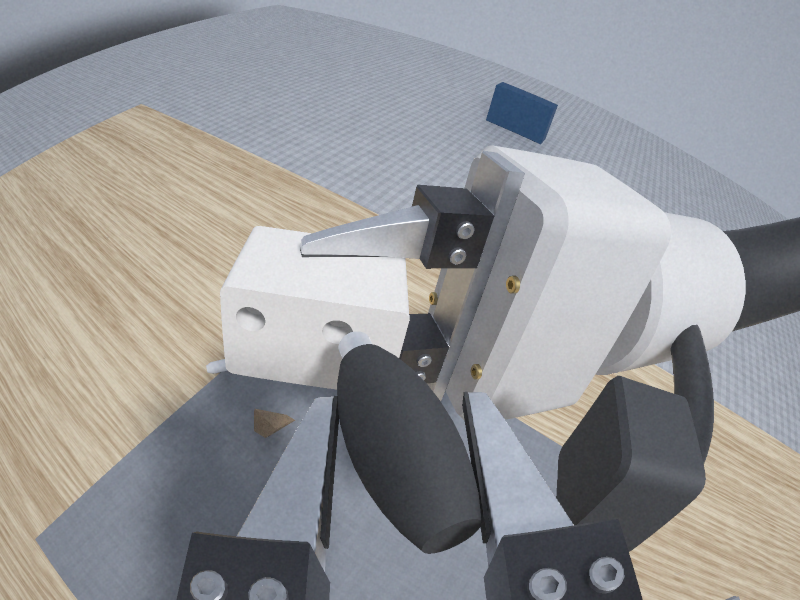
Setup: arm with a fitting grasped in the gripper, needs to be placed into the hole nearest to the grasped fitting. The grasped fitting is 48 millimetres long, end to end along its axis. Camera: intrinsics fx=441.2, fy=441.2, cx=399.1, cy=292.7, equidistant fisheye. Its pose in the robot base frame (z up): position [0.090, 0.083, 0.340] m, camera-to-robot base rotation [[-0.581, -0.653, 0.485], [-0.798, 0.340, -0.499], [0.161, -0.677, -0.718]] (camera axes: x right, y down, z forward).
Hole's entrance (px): (337, 332)
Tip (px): (353, 343)
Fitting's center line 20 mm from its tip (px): (385, 409)
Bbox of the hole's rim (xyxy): [322, 320, 353, 343]
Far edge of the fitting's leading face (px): (352, 356)
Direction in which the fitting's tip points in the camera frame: [-0.37, -0.53, 0.76]
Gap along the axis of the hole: 8.4 mm
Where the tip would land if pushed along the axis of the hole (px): (355, 319)

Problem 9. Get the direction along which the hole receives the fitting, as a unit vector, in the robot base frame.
[0.79, -0.58, -0.20]

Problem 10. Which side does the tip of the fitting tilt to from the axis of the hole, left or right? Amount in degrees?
Left, 20°

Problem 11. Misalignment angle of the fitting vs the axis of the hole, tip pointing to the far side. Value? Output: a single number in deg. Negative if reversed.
4

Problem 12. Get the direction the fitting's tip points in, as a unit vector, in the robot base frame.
[0.93, -0.26, -0.24]

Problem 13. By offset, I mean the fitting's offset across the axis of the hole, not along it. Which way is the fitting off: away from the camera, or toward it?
toward

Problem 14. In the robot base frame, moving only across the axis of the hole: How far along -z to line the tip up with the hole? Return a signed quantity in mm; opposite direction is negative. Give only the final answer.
4.4
